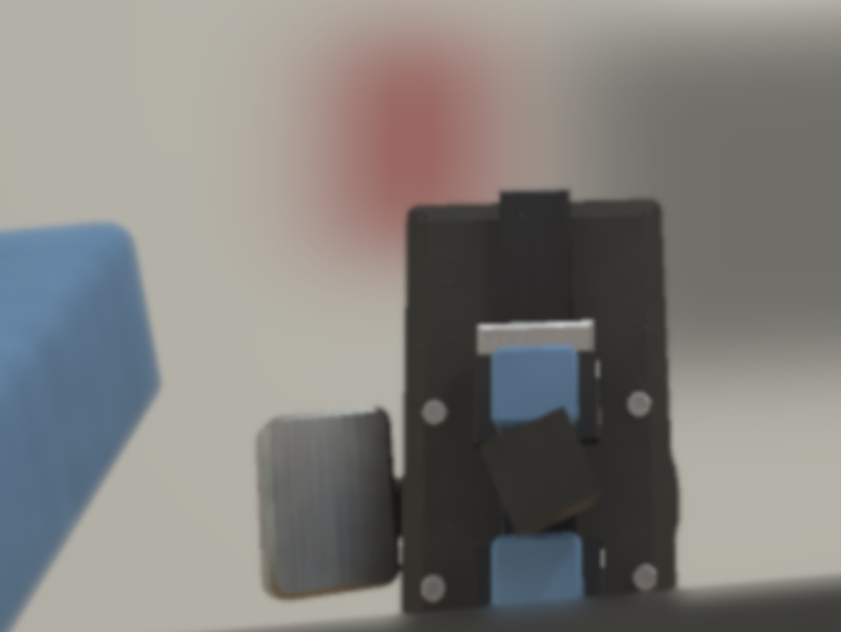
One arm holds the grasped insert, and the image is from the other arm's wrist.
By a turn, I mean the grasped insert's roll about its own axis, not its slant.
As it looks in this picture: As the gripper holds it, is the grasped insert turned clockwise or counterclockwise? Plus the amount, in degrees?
Counterclockwise, 22.9°
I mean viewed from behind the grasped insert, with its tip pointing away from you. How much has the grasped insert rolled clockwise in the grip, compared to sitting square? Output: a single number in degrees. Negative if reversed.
22.9
